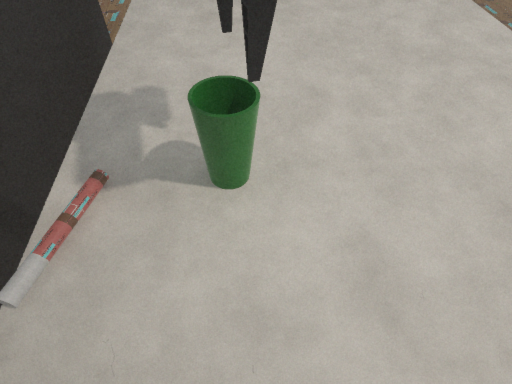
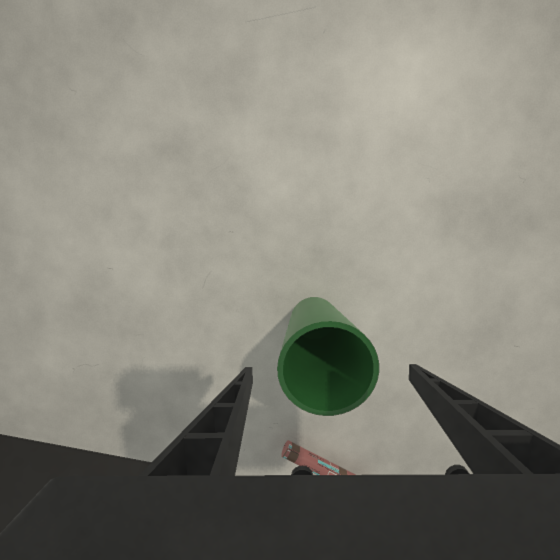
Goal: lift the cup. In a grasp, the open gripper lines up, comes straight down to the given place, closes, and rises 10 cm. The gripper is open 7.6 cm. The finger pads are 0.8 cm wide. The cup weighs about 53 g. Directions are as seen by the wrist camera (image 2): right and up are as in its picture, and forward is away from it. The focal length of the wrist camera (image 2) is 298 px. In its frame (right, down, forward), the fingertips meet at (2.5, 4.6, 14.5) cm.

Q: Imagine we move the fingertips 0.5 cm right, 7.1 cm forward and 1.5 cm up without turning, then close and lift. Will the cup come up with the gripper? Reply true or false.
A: true

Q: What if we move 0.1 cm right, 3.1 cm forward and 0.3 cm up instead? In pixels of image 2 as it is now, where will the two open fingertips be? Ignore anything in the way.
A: (258, 353) and (387, 350)

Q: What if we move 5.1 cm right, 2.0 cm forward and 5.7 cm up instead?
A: (346, 261) and (485, 257)
